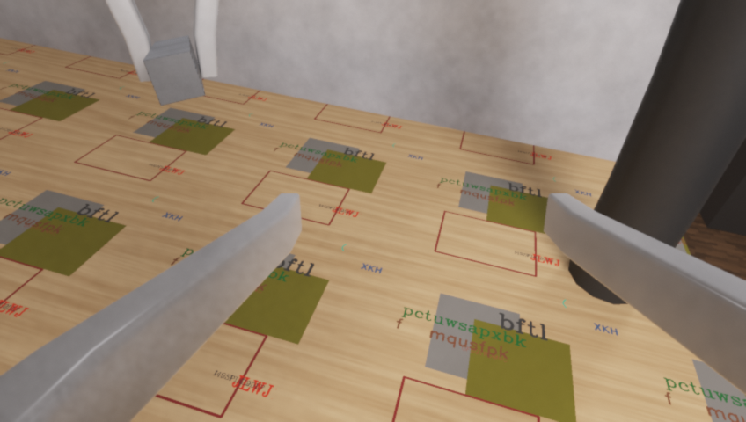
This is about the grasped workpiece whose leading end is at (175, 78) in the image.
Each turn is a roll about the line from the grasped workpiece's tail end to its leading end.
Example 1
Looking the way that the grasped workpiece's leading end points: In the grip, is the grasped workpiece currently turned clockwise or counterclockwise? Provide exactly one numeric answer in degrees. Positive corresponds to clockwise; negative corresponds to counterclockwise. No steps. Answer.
8.9
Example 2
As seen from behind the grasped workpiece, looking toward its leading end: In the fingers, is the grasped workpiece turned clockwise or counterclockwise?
clockwise
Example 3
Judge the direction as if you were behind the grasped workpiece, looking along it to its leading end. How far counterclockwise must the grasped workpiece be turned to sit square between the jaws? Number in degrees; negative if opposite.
8.9
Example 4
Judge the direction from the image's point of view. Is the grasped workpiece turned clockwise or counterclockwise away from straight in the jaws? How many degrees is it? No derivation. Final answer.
8.9° counterclockwise
